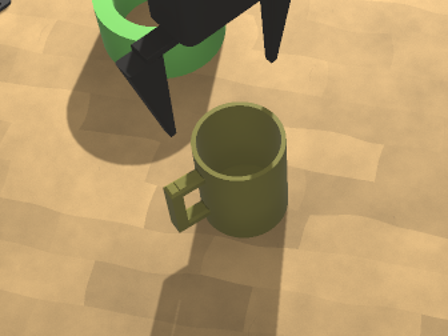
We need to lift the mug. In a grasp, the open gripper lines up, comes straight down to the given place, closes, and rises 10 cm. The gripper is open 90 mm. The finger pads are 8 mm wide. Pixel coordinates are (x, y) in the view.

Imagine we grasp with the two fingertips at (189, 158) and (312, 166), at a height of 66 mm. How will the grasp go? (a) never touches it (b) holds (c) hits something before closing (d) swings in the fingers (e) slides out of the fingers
b
